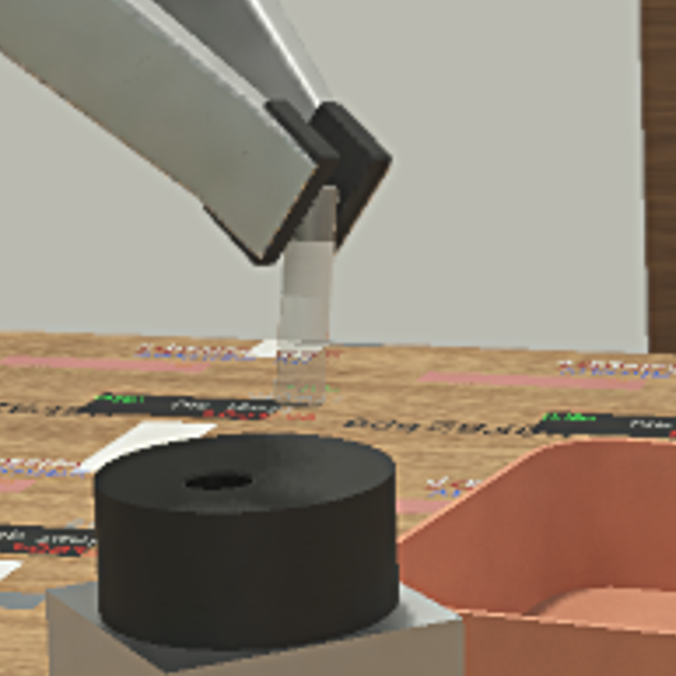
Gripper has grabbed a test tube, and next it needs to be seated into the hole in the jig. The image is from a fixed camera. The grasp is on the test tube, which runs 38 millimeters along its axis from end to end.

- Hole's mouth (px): (218,479)
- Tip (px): (299,405)
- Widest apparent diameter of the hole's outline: 67 px
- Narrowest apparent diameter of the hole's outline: 18 px
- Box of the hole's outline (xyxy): [184, 470, 251, 488]
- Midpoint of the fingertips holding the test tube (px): (325,212)
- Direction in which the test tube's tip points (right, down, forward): [-0.06, 1.00, -0.01]
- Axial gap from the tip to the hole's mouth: 16.5 mm
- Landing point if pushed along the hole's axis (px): (302,498)
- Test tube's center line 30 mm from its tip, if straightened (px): (292,233)

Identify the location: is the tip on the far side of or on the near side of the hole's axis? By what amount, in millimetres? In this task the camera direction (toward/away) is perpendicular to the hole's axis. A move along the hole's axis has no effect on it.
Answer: Unclear from this view: probably between 17.0 mm to the near side and 6.0 mm to the near side. I'd look again from closer, or from another side.

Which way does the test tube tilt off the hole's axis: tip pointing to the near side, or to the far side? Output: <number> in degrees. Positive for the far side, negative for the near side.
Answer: -7

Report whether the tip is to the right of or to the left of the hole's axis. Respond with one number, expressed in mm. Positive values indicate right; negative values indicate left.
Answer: +14.6

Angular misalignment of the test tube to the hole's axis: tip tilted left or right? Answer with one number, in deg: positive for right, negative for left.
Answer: -6
